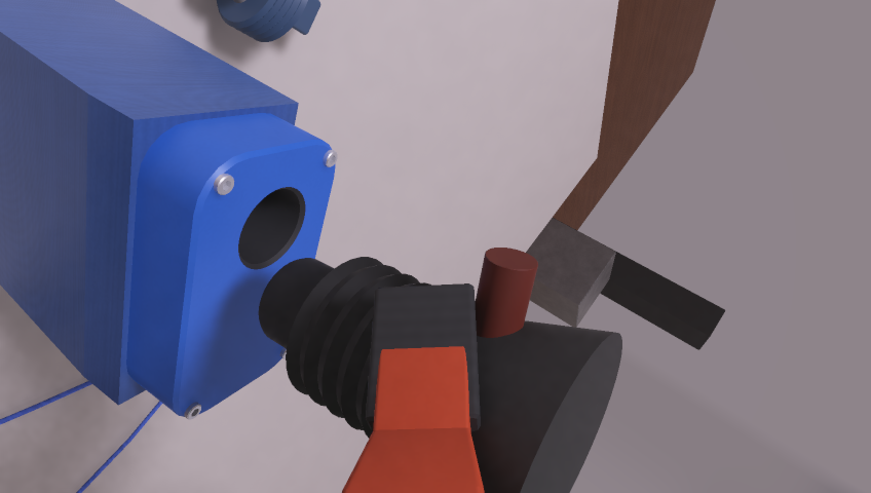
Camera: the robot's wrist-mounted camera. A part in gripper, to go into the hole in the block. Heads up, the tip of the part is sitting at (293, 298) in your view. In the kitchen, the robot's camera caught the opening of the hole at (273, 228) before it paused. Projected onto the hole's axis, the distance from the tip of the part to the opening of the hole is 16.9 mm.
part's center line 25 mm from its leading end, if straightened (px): (381, 354)
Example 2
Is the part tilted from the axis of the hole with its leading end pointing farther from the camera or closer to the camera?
farther
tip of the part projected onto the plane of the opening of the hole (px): (239, 263)
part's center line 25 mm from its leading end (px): (376, 344)
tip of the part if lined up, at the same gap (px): (326, 260)
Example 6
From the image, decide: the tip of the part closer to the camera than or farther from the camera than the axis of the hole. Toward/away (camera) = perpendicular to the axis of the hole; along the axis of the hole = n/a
closer
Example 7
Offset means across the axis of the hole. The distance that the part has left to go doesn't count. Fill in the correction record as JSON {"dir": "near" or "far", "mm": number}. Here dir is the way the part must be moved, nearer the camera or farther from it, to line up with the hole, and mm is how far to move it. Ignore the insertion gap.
{"dir": "far", "mm": 3.6}
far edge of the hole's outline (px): (291, 241)
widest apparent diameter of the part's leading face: 87 px
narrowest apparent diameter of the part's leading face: 55 px
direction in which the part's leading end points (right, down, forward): [-0.80, -0.34, 0.49]
